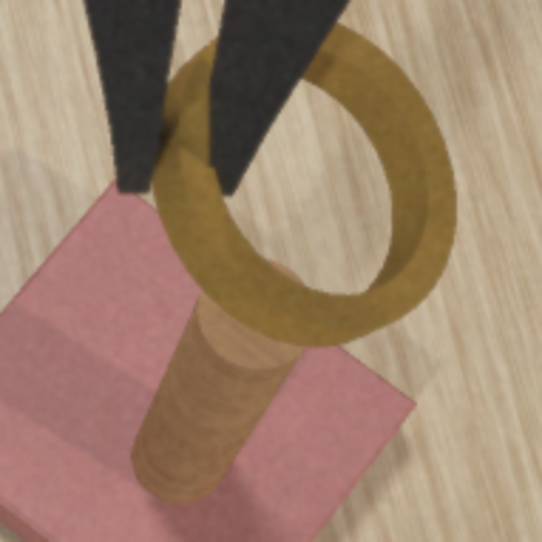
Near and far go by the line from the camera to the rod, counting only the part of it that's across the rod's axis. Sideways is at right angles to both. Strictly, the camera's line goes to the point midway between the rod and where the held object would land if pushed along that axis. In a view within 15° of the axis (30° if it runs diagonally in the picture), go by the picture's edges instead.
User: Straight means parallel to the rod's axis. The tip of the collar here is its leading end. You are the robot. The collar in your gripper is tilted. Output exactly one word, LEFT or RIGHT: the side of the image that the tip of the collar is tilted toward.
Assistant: LEFT

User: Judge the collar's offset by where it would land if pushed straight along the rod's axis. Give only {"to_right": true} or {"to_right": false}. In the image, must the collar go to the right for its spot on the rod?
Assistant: {"to_right": true}

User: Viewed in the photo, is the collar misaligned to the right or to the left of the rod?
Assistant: Left

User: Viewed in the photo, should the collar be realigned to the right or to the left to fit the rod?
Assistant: Right

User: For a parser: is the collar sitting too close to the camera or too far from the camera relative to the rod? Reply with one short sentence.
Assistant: It is too close to the camera.

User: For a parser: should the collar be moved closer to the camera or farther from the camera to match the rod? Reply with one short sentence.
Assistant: It should be moved farther from the camera.

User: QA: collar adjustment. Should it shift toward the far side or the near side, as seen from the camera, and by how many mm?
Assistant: Far side, 10.0 mm
